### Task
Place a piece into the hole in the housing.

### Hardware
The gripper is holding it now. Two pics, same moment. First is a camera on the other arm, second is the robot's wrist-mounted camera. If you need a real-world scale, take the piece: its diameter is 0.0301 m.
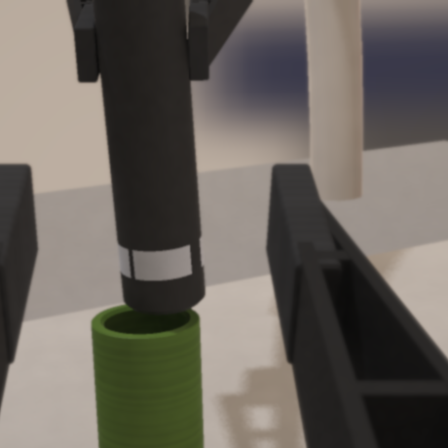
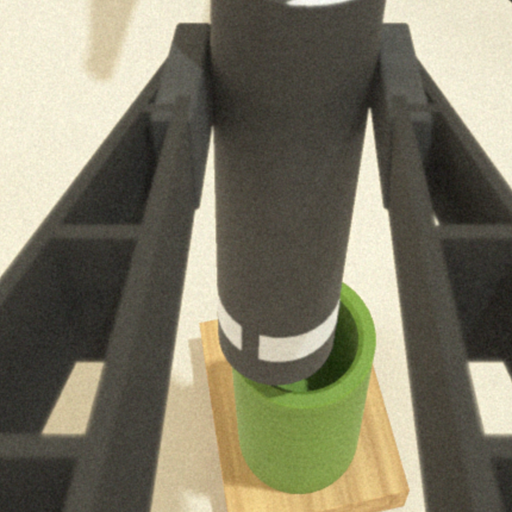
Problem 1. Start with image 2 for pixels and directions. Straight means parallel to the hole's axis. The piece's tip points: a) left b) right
a
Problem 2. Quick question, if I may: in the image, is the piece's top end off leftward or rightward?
It is off 2.1° rightward.
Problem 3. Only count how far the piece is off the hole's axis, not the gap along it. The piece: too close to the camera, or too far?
Too close
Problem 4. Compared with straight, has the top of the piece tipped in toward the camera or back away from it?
It has tipped 4.4 degrees back away from the camera.
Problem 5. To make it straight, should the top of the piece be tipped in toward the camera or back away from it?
It should be tipped 4.4 degrees in toward the camera.
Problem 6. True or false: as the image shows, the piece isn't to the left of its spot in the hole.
False
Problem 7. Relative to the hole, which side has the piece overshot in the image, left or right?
Left
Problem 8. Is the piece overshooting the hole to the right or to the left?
left
